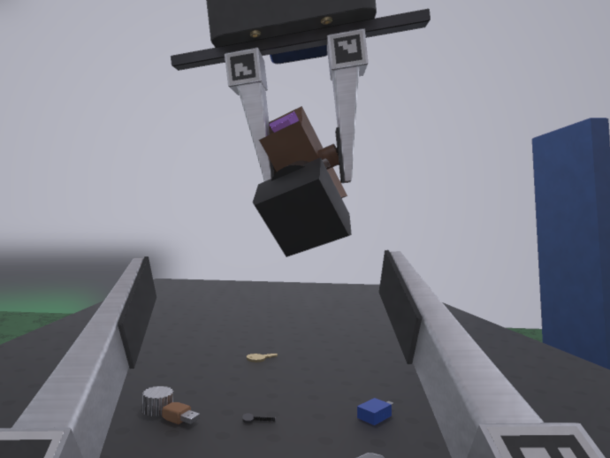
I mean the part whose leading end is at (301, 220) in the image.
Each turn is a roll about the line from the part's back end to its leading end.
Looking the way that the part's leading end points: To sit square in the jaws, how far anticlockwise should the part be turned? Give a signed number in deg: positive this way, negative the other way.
+19.2

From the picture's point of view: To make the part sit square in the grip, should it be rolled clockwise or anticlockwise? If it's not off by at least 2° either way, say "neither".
clockwise

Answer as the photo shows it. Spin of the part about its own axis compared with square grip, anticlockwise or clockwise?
anticlockwise
